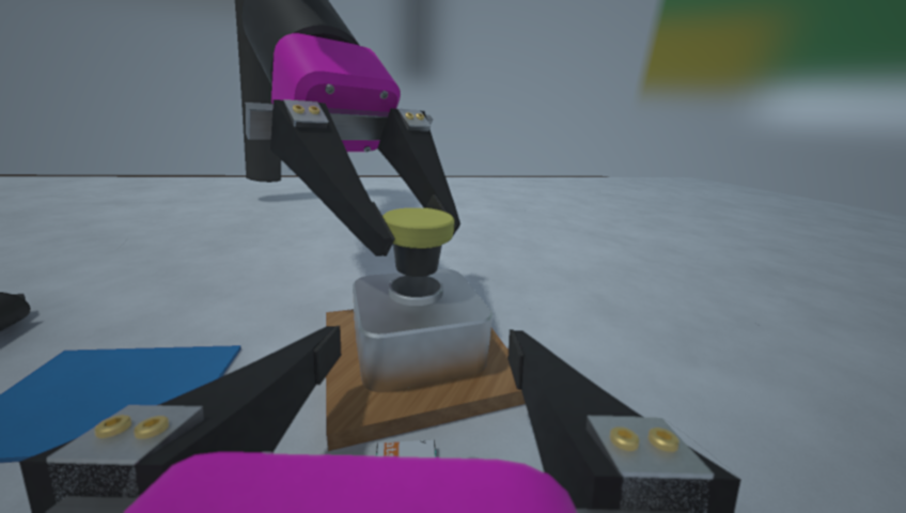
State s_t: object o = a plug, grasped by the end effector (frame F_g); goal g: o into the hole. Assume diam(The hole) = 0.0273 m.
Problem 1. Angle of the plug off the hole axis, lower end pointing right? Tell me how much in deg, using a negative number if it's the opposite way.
0

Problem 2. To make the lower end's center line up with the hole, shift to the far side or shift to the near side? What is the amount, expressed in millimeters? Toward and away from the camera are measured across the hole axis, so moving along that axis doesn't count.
5 mm to the near side

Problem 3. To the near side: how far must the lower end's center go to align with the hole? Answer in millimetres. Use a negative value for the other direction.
+5
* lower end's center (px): [416, 267]
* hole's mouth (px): [416, 285]
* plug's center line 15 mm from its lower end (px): [417, 242]
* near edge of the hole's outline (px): [415, 297]
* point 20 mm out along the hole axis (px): [416, 251]
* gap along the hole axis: 8 mm
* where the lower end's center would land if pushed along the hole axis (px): [416, 280]
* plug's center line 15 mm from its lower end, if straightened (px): [417, 242]
